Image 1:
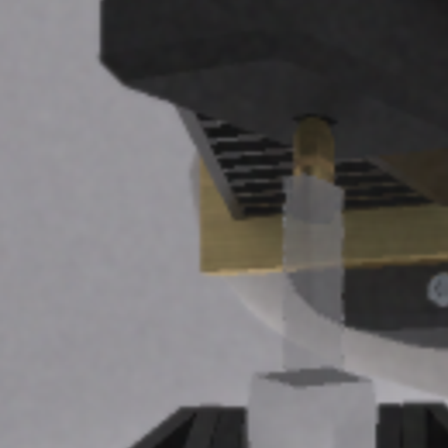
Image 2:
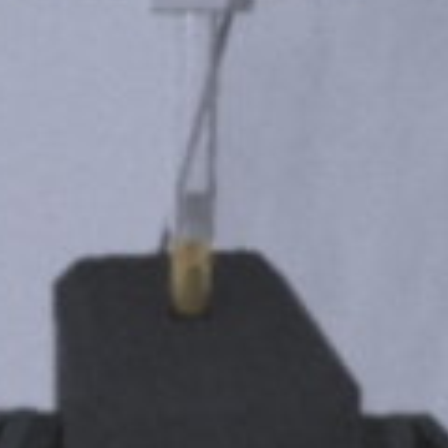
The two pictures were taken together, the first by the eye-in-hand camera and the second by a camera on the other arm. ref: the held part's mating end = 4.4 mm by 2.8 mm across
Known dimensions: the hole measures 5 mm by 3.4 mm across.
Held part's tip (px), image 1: x=314, y=122
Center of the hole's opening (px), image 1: x=315, y=120
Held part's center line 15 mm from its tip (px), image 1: x=313, y=286
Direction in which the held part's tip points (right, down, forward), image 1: [-0.01, -0.94, 0.34]
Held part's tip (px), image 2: x=189, y=310
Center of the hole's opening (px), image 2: x=189, y=313
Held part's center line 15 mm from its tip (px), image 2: x=193, y=115
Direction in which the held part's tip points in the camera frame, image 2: [-0.02, 1.00, 0.07]
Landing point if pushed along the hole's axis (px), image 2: x=189, y=312
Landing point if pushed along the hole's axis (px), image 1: x=314, y=120
